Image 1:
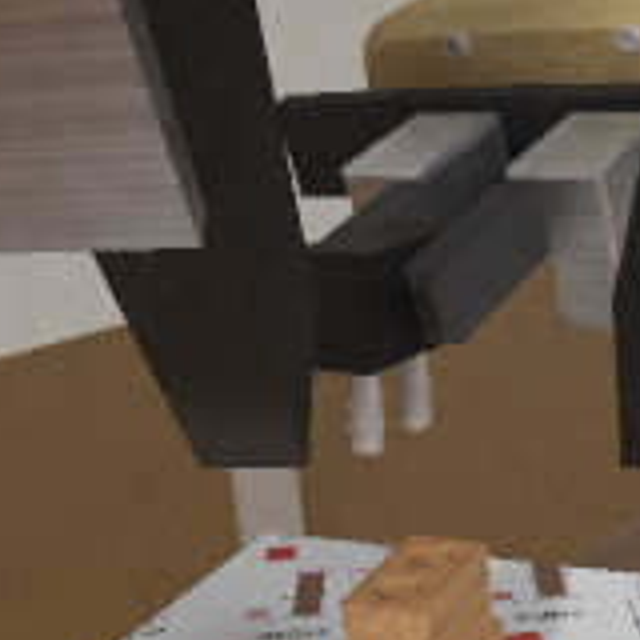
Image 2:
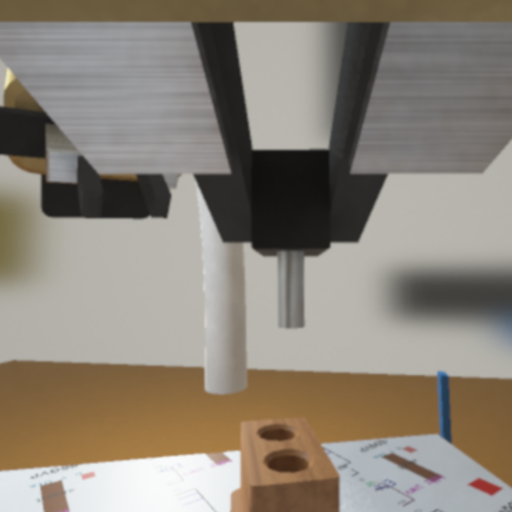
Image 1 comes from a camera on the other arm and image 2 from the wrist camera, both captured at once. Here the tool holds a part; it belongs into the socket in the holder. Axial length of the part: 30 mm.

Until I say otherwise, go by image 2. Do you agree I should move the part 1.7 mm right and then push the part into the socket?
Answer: No. That move goes the wrong way. Turn the part 10° counterclockwise, as seen from its rear end. Shift the part 1.7 mm left. Then guide it straight in.
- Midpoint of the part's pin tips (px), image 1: (393, 436)
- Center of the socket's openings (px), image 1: (416, 571)
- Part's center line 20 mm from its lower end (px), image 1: (382, 304)
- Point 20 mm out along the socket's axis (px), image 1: (406, 449)
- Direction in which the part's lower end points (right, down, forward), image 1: [0.06, 0.94, 0.33]
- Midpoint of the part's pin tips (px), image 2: (291, 322)
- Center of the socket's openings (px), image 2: (282, 445)
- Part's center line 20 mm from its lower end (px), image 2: (290, 219)
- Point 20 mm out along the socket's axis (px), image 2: (282, 333)
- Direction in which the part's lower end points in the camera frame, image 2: [0.00, 0.99, -0.10]
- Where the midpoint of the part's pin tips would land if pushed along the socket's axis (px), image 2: (291, 443)
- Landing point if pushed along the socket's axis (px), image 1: (404, 571)
